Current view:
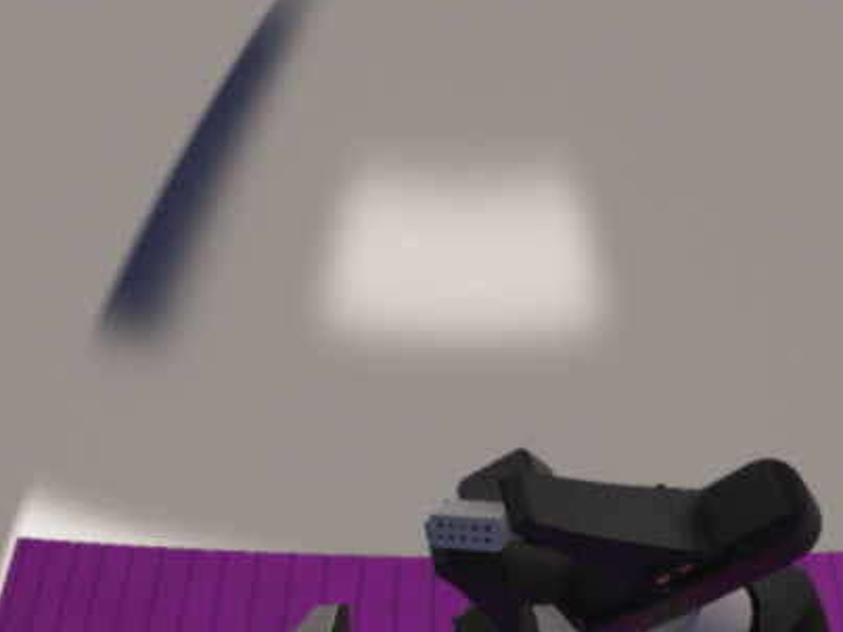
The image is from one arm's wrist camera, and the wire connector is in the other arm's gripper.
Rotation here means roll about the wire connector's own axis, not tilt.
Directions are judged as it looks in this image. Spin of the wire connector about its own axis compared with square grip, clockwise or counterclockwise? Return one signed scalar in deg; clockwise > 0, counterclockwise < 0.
32
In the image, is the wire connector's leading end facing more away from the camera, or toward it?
Toward
